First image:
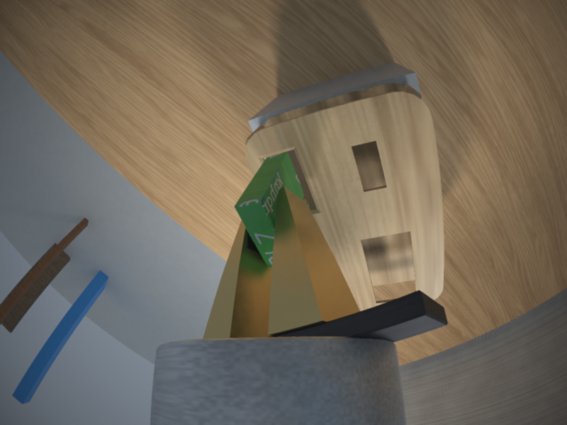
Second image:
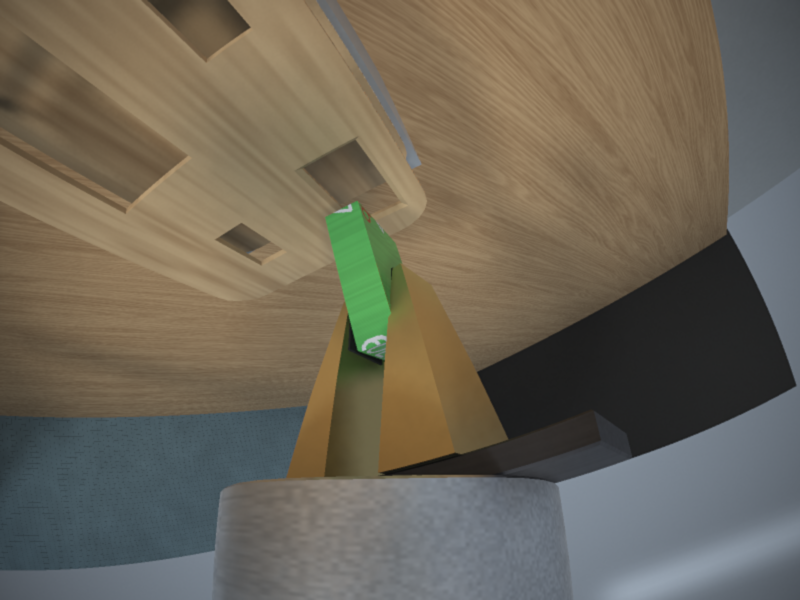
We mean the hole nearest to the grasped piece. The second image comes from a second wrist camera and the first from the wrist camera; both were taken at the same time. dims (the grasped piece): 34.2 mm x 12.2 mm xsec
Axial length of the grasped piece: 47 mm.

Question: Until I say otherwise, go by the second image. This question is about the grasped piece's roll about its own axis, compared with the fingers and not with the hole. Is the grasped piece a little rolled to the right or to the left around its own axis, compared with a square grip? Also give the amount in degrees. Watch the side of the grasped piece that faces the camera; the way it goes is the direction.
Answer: right, 20°

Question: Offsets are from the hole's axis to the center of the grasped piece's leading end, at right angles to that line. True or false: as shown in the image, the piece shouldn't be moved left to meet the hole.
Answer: True

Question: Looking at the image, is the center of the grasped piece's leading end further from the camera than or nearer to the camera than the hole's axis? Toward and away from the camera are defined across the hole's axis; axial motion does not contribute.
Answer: further

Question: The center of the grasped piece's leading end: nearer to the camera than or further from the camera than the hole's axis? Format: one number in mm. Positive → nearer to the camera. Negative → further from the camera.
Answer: -8.8
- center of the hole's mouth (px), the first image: (290, 185)
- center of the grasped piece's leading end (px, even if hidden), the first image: (288, 182)
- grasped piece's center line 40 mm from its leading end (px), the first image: (269, 227)
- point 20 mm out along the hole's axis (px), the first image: (283, 203)
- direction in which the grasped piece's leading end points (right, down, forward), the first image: [0.22, -0.57, 0.79]
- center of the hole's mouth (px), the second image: (357, 189)
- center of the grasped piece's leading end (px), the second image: (363, 229)
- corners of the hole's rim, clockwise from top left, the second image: (302, 171), (356, 142), (402, 205), (358, 225)
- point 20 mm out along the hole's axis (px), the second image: (370, 234)
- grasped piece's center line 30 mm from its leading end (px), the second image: (384, 304)
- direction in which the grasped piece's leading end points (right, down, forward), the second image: [-0.28, -0.89, 0.37]
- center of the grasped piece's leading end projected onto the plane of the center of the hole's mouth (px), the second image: (355, 205)
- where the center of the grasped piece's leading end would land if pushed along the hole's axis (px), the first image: (292, 172)
